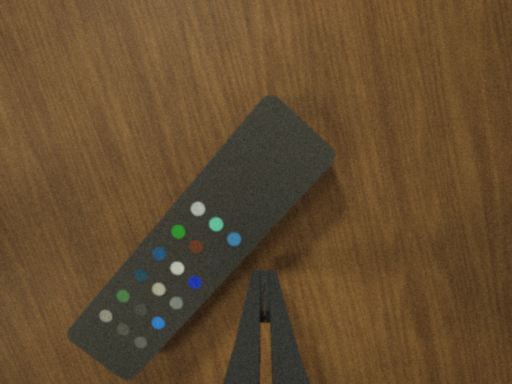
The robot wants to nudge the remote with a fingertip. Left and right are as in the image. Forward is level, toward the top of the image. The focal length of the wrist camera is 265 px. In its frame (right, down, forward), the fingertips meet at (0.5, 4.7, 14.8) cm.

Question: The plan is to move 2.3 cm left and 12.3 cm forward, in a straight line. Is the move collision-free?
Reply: No

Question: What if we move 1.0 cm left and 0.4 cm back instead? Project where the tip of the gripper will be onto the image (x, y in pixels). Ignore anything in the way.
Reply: (246, 282)

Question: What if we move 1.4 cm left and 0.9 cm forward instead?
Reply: (238, 260)
